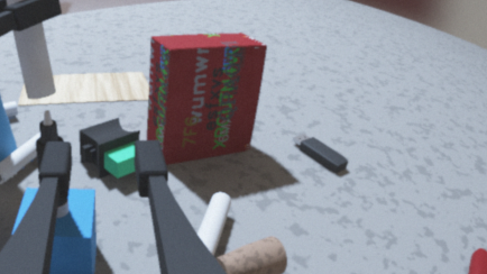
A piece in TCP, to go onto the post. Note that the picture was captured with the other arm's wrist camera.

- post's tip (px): (47, 111)
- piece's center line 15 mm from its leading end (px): (33, 57)
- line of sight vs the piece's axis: 77.9 deg
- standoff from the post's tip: 3.4 mm
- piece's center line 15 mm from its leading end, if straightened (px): (39, 58)
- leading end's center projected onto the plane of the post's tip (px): (42, 103)
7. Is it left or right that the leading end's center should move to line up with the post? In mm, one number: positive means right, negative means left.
1.5
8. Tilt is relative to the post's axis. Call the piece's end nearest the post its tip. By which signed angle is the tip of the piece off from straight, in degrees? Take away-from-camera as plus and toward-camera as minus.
-10.7°
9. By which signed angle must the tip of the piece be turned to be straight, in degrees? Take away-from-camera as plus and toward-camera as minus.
+10.7°
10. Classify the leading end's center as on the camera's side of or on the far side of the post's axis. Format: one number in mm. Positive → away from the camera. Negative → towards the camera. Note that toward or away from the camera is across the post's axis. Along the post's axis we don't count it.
7.8
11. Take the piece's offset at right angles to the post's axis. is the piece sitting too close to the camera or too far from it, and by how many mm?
too far from the camera, 7.8 mm
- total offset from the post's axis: 7.9 mm
